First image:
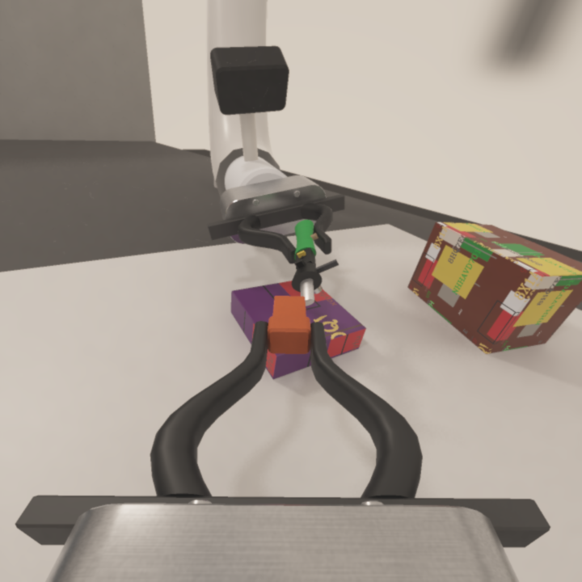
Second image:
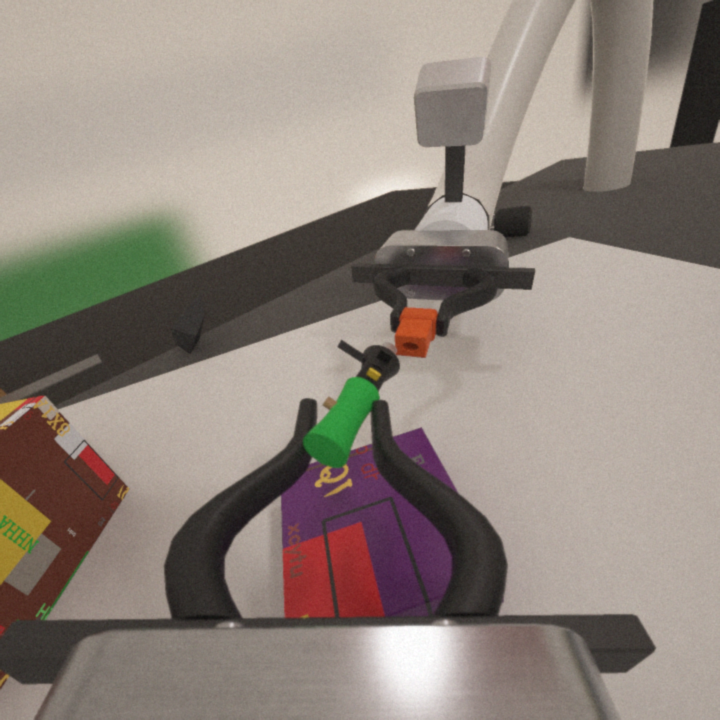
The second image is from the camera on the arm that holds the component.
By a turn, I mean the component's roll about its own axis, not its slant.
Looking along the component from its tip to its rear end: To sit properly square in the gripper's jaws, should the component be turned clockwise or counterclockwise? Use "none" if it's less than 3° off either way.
Clockwise
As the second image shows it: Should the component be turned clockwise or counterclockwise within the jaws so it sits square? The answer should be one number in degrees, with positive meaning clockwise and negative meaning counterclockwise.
-25.4
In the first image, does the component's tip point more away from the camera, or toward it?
Toward
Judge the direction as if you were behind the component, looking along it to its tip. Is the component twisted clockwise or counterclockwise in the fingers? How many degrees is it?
25.4° clockwise
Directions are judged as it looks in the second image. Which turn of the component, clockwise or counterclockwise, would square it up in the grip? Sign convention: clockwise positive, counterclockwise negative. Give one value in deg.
-25.4
